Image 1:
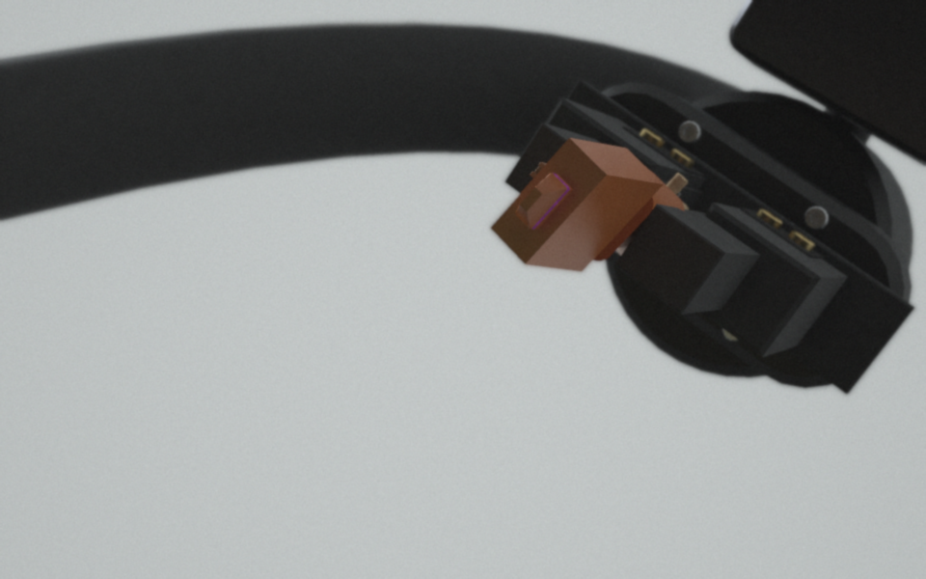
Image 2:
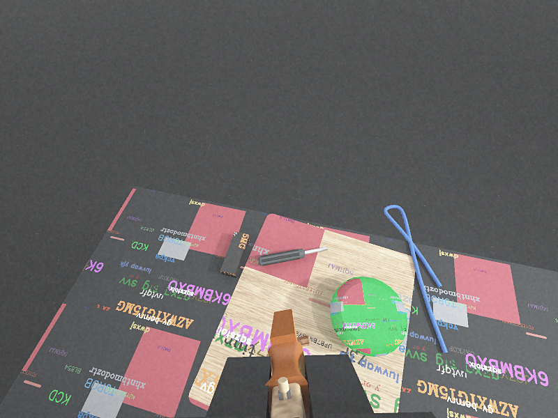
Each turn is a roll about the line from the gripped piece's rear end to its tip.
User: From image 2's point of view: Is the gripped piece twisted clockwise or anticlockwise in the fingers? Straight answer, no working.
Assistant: Anticlockwise
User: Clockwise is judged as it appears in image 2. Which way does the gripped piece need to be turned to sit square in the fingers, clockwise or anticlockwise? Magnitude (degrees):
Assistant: Clockwise, 9 degrees
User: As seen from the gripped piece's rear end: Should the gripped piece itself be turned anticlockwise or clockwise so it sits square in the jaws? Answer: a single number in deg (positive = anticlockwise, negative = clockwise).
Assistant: -9
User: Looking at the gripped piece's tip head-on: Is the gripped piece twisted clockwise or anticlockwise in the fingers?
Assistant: Clockwise
